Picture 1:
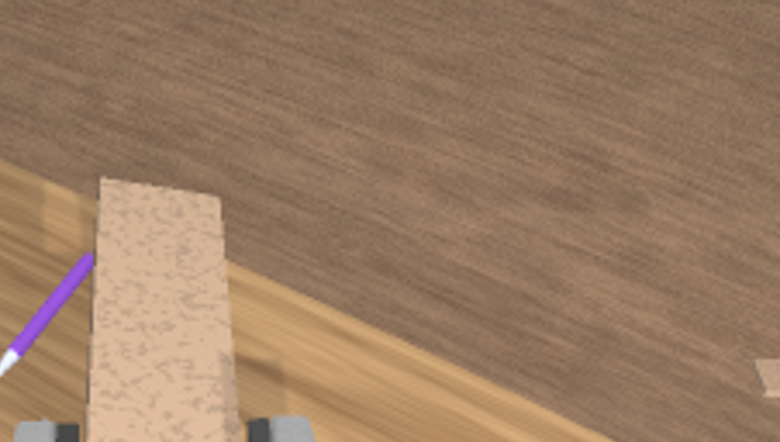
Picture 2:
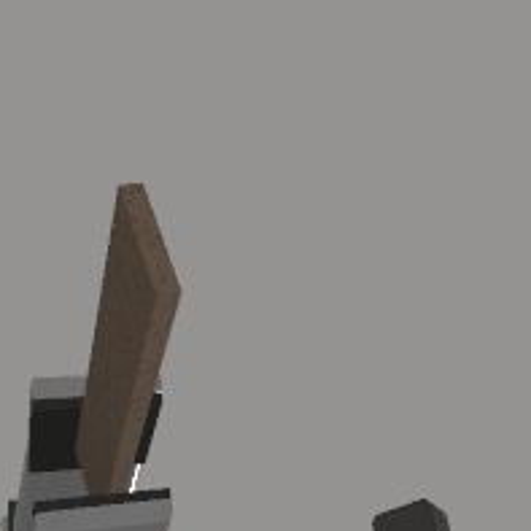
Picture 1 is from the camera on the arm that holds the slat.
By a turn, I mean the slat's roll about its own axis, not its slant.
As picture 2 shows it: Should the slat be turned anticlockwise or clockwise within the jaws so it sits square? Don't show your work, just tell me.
Clockwise
